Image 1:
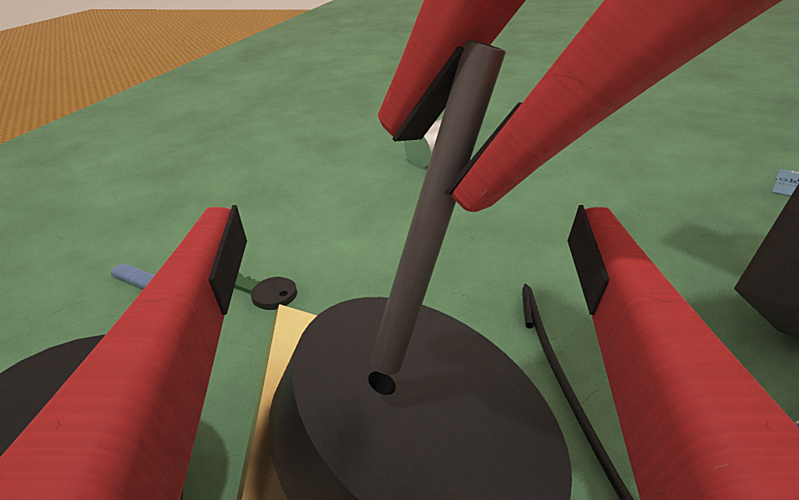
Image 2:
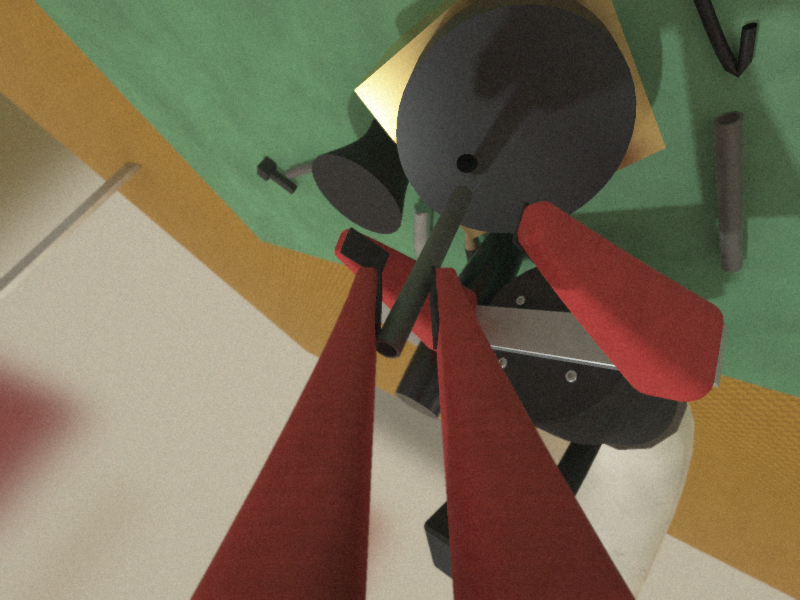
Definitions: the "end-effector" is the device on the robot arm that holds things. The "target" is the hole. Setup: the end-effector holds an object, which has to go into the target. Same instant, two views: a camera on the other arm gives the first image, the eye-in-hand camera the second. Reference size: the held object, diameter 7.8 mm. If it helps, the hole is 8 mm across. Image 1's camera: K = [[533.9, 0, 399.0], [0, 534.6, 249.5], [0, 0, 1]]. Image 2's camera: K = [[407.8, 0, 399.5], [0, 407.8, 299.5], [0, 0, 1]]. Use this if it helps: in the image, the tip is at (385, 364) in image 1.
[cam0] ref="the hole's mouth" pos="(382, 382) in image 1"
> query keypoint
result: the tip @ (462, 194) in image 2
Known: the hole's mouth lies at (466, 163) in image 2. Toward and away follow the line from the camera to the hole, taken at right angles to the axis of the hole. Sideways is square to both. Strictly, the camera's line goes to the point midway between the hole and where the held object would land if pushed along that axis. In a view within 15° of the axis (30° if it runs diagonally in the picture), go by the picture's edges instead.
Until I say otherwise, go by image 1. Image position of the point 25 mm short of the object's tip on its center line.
(412, 276)

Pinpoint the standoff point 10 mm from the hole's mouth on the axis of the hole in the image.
(397, 356)

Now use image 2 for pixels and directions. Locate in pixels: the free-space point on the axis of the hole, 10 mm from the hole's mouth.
(464, 177)

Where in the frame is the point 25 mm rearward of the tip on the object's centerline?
(442, 234)

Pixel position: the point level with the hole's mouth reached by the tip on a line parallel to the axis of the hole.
(464, 179)

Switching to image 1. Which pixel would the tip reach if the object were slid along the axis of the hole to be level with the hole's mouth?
(367, 393)

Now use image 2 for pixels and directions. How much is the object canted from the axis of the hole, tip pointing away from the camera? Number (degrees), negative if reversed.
-1

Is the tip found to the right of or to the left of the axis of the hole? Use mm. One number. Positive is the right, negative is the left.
0

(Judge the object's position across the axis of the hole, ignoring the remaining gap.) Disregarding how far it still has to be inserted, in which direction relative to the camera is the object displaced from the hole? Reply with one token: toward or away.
away

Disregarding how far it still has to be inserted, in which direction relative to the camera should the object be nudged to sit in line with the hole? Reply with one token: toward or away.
toward

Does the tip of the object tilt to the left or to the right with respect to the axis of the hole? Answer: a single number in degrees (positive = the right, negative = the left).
+11

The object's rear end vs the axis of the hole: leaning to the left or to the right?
Left
